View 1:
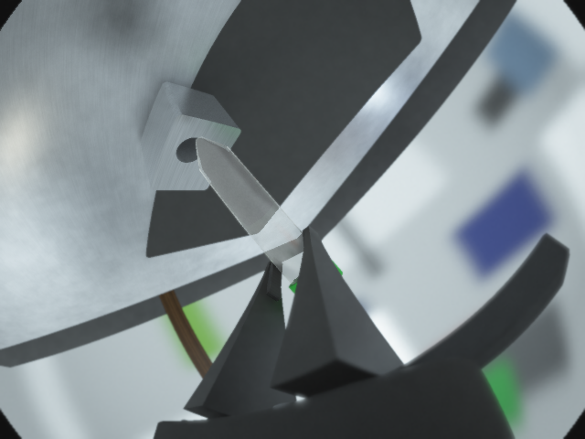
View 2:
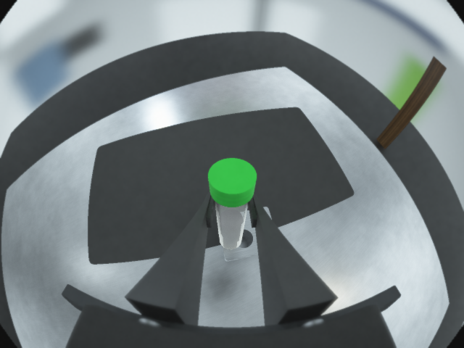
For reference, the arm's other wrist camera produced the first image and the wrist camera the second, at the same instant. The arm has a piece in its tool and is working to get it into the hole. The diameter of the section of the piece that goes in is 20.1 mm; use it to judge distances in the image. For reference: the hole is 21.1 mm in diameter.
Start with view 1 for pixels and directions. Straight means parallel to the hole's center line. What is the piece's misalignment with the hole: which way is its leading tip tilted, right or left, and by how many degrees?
Left, 8 degrees

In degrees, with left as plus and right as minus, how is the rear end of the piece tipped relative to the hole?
-8°

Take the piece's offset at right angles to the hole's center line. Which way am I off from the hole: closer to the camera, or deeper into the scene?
Closer to the camera.

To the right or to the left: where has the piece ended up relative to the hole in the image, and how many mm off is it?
To the right, 7 mm

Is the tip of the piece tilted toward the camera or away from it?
toward

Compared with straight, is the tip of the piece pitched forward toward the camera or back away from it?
The tip is pitched forward toward the camera.
